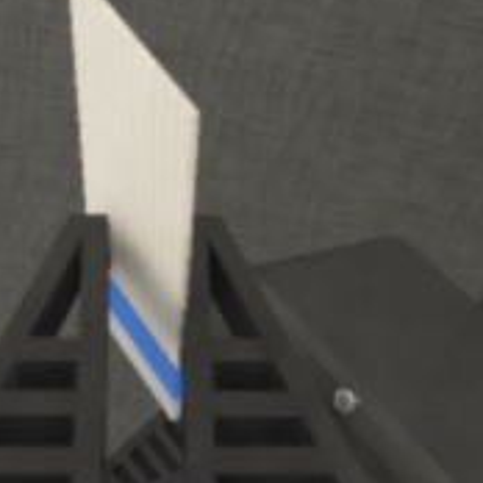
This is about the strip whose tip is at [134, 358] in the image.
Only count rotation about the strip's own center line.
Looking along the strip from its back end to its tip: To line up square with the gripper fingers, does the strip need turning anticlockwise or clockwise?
Clockwise

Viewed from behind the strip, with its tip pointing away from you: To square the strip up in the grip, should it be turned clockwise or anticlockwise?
Clockwise

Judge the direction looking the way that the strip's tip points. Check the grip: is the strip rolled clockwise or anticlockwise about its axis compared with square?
Anticlockwise
